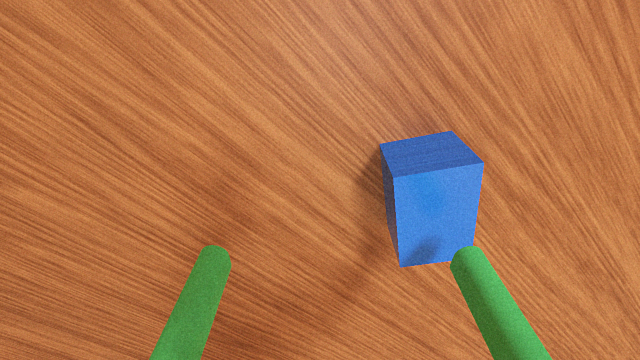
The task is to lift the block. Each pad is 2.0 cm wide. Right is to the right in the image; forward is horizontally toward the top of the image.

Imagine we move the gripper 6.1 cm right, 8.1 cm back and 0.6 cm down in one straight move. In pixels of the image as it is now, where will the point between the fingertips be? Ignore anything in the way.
[427, 334]

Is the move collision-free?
Yes.
